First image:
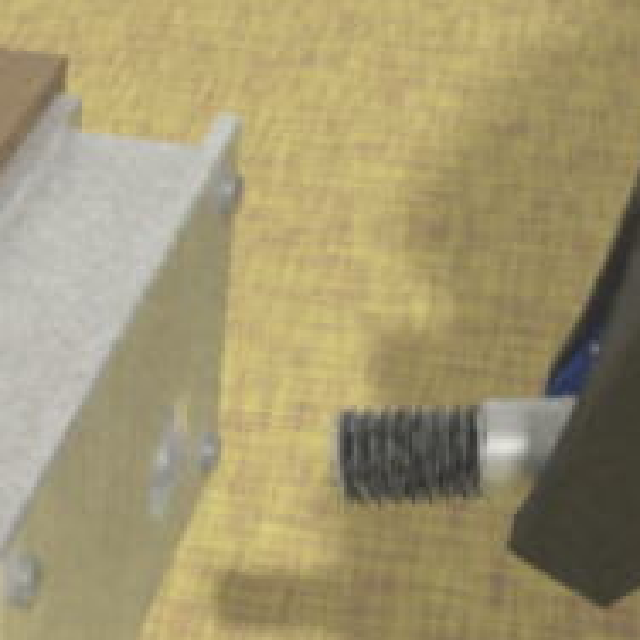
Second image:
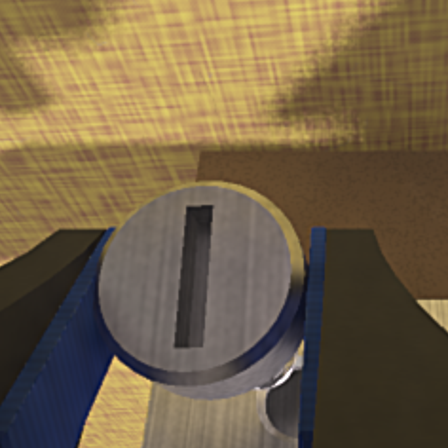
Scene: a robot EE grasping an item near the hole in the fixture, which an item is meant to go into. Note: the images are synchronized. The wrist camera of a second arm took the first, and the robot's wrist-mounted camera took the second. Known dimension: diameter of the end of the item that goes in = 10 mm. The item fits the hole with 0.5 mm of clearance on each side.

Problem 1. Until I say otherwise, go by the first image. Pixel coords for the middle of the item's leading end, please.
(339, 457)
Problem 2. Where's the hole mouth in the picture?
(170, 452)
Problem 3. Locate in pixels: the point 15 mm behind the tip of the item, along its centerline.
(504, 452)
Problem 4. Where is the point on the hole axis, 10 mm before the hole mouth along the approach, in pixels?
(273, 472)
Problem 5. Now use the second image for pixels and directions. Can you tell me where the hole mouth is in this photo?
(301, 398)
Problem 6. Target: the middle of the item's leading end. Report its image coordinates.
(261, 352)
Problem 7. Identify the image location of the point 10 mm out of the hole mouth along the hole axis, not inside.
(298, 370)
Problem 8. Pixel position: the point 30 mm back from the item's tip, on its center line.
(198, 278)
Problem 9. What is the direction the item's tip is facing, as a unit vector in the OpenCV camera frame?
[0.09, 0.41, 0.91]
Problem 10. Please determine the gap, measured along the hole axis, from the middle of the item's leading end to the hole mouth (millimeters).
15.4 mm
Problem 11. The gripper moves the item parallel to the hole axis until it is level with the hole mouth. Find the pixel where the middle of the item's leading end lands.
(270, 396)
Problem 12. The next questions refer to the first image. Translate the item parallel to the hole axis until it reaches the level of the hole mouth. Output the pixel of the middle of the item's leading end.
(182, 429)
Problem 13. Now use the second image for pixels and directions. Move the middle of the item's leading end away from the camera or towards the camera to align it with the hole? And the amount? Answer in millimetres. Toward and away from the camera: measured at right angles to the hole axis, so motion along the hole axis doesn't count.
Towards, 1.1 mm
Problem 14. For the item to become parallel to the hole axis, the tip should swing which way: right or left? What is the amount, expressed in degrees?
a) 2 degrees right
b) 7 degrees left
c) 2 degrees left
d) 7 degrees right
b
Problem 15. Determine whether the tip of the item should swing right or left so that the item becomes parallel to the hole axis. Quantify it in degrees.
Left, 7 degrees
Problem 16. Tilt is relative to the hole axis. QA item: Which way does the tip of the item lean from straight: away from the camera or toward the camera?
The tip leans 11° away from the camera.
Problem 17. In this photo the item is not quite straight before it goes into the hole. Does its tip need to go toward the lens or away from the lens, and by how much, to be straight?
Toward the lens, 11°
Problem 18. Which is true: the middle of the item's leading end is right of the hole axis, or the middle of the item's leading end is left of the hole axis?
Left
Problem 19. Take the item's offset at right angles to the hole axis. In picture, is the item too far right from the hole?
No
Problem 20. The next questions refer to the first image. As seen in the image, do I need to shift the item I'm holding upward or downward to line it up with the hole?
downward
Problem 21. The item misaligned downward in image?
No
